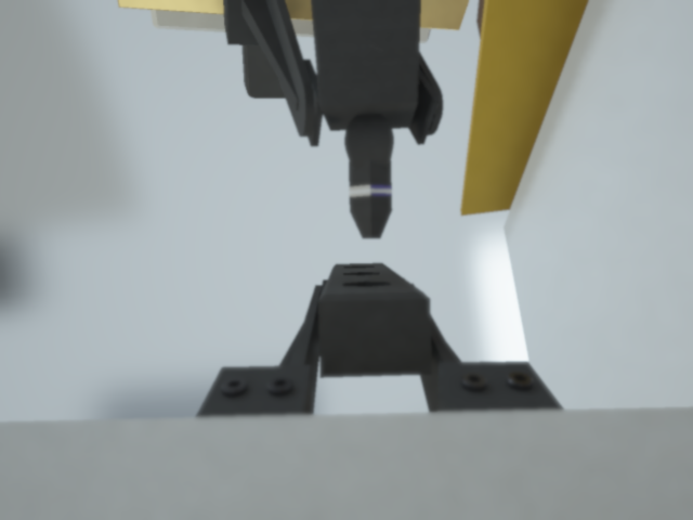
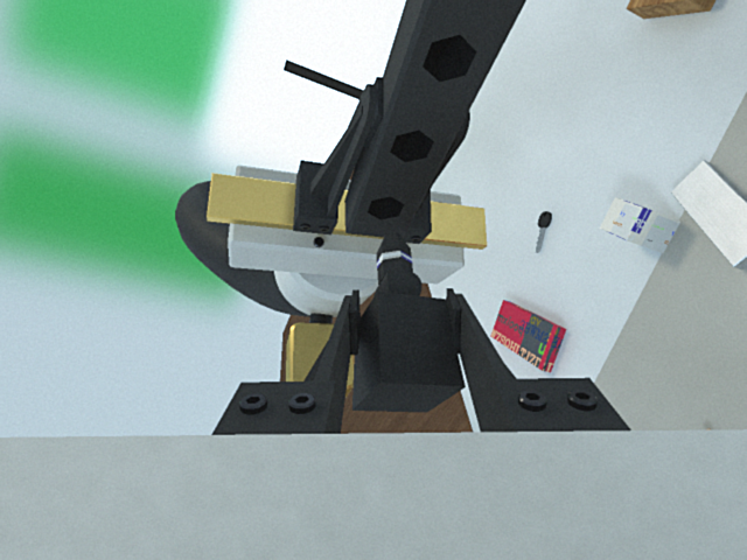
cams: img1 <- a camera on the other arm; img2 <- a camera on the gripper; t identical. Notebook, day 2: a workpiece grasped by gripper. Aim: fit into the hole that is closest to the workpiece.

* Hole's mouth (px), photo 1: x=366, y=284
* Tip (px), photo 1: x=371, y=238
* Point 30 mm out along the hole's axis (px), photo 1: x=363, y=164
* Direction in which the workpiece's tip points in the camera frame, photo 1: [0.02, 1.00, 0.03]
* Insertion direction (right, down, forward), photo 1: [0.02, 1.00, 0.03]
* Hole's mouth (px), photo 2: x=385, y=208
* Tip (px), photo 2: x=391, y=234
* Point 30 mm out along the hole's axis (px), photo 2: x=391, y=280
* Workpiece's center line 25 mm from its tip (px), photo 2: x=397, y=298
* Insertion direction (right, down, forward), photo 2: [-0.06, -0.86, 0.51]
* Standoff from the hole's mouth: 11.4 mm
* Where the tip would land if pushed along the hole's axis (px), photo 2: x=389, y=209
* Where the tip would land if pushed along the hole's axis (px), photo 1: x=372, y=283
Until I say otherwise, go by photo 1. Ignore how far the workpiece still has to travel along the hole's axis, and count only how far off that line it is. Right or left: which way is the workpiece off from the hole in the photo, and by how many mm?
Right, 1.5 mm
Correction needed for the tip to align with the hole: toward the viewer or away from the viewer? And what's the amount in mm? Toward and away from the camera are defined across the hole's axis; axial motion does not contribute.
0.1 mm toward
